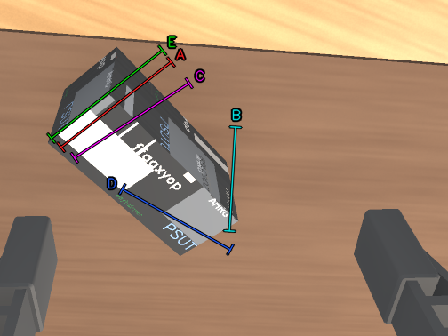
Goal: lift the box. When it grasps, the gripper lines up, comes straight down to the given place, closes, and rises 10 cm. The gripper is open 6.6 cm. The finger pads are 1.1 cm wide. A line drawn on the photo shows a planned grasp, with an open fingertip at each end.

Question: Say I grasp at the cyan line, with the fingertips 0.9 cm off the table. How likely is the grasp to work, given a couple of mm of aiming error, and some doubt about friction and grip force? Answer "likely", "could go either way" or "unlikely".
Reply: unlikely
